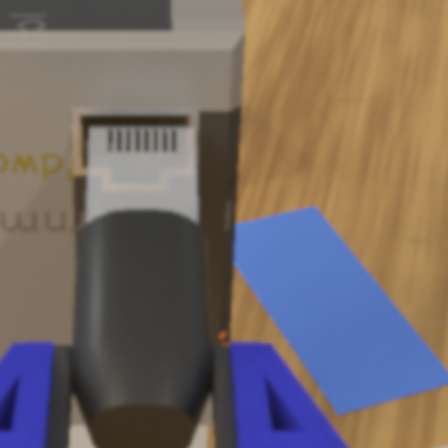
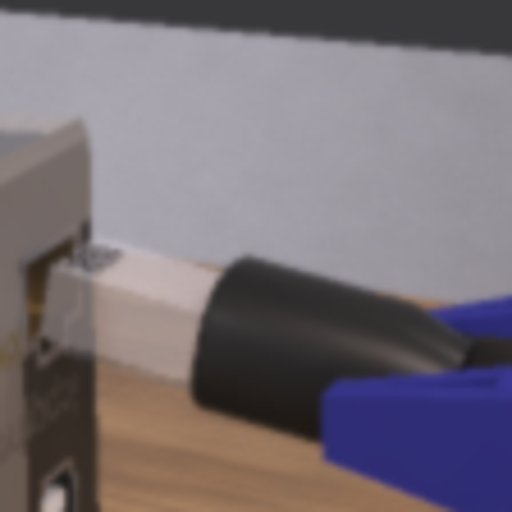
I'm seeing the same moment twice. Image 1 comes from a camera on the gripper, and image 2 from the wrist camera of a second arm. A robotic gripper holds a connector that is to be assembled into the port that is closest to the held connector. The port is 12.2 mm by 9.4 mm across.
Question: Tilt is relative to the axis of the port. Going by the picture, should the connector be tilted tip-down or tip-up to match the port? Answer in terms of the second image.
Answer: tip-down

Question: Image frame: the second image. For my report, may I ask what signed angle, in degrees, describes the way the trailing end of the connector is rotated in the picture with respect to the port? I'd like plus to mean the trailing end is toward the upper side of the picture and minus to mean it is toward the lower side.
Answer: -11°

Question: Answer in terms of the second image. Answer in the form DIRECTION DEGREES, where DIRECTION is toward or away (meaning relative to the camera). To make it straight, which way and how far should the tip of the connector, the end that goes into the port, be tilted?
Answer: away 3

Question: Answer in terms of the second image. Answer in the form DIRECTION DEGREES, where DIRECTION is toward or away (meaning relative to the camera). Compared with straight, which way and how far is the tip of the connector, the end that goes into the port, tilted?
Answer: toward 3

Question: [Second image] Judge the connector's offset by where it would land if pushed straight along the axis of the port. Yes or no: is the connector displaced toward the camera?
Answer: No
